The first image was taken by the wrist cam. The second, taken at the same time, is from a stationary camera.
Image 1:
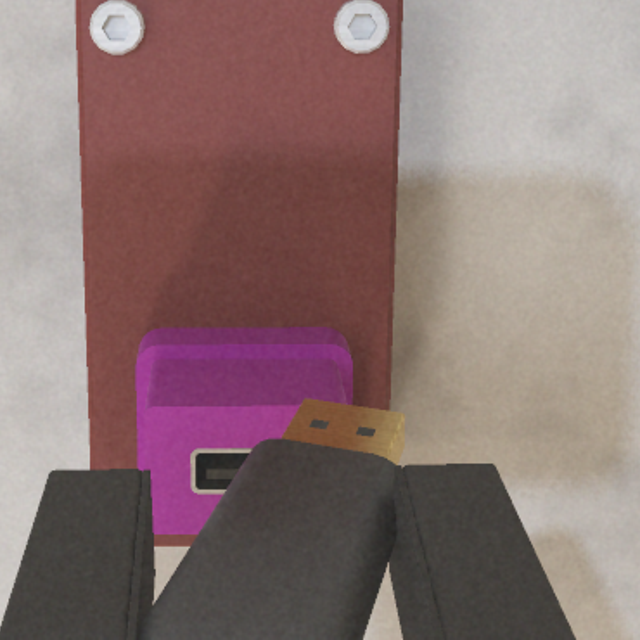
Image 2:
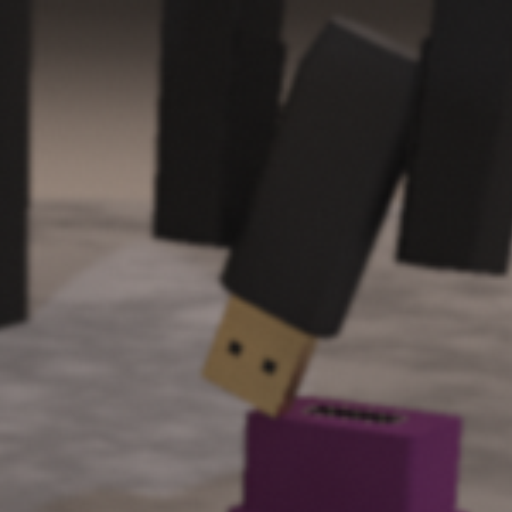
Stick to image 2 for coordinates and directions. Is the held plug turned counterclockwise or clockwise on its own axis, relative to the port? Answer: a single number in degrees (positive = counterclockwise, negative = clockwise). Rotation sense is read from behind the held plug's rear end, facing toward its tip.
1
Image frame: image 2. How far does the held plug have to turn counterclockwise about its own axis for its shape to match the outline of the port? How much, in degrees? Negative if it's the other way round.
-1
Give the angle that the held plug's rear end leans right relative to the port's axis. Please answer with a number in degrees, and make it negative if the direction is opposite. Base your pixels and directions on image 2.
18
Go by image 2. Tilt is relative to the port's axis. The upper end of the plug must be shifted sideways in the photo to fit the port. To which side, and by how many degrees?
Left, 18°
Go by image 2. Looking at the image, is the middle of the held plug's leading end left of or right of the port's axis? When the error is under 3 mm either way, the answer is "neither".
Left
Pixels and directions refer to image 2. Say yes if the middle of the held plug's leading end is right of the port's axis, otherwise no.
No
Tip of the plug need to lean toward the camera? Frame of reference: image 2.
Yes
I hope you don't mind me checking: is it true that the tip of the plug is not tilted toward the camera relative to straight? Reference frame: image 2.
Yes
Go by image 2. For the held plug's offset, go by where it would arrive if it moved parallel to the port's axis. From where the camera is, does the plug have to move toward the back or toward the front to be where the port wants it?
back
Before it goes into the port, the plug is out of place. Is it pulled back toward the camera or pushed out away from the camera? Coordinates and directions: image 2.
Pulled back
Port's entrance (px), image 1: [246, 470]
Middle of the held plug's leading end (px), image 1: [353, 422]
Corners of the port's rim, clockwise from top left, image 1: [195, 453], [298, 452], [297, 488], [195, 489]
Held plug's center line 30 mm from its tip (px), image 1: [278, 579]
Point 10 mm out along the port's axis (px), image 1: [249, 519]
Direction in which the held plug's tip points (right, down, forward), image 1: [0.34, -0.21, 0.92]
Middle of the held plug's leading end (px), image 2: [244, 395]
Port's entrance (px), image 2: [354, 414]
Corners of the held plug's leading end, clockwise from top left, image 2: [198, 376], [214, 372], [290, 413], [275, 418]
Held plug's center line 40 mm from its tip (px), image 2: [359, 98]
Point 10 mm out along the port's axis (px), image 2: [359, 337]
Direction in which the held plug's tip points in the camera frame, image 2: [-0.34, 0.81, 0.47]
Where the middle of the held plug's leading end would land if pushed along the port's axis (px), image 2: [244, 411]
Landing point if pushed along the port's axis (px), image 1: [351, 413]
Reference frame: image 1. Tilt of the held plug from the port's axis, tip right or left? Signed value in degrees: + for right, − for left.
20
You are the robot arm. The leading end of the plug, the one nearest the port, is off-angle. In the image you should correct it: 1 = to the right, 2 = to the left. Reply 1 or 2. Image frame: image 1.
2
